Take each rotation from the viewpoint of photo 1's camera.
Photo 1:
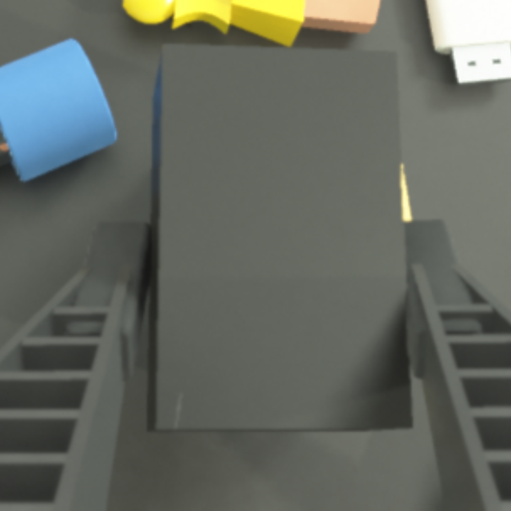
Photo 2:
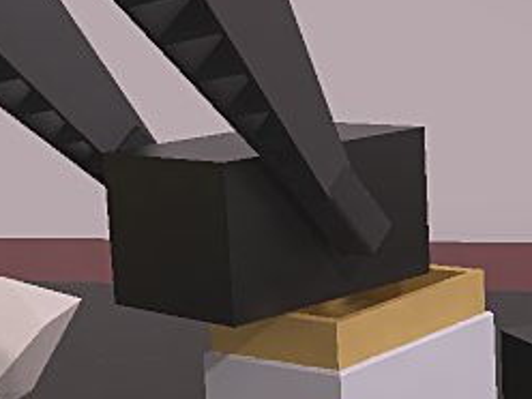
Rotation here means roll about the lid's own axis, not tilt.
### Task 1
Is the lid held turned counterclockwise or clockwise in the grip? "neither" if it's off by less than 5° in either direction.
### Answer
neither
